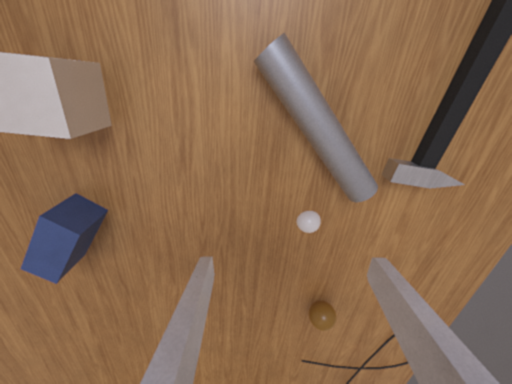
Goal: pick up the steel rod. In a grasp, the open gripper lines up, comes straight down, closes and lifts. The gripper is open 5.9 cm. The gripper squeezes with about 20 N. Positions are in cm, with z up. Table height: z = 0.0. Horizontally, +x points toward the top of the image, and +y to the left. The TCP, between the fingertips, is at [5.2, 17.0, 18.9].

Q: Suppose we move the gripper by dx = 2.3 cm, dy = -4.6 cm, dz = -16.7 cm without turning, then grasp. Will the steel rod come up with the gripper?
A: No.

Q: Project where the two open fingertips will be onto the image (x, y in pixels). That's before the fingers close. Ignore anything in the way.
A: [287, 124] and [346, 124]

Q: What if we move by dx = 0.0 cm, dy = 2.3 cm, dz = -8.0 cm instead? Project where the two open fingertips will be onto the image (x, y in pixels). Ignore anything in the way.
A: [201, 179] and [285, 180]
